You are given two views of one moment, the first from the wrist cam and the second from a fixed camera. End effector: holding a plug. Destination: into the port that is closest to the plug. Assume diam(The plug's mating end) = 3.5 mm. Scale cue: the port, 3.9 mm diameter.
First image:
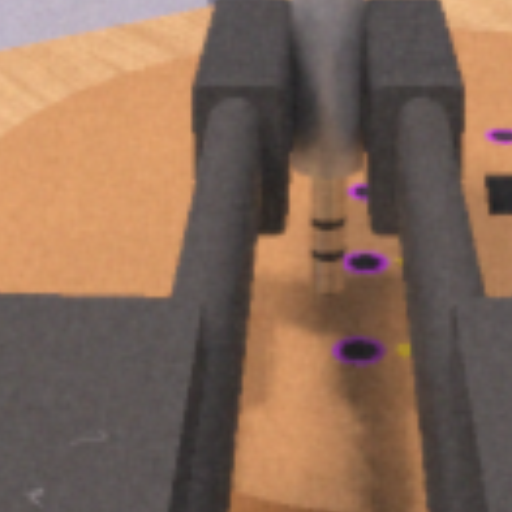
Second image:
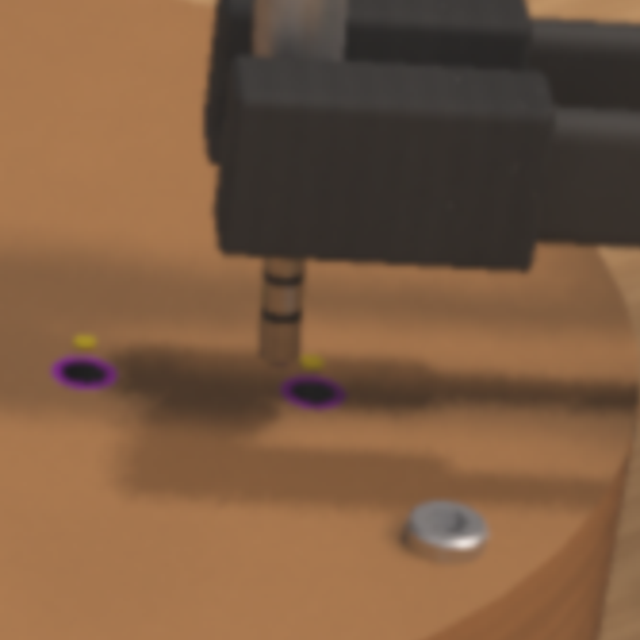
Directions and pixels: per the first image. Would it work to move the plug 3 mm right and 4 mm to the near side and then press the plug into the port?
No. Tilt the plug's back end 3° to the near side, pivoting on its bottom. Then make that move, and slide it straight in.
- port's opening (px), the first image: x=359, y=350
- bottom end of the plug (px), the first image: x=327, y=290
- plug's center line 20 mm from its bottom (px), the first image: x=328, y=108
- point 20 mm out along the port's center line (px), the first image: x=361, y=175
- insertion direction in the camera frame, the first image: [0.00, 0.95, 0.30]
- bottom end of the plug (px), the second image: x=278, y=357
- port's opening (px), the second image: x=313, y=392
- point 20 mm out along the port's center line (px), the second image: x=340, y=183
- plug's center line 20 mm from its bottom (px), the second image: x=292, y=144
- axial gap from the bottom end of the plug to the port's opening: 5 mm
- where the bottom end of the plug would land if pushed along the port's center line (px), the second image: x=271, y=410
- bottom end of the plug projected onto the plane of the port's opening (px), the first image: x=327, y=332
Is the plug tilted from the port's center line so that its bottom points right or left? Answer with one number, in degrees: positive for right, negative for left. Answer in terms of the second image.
3
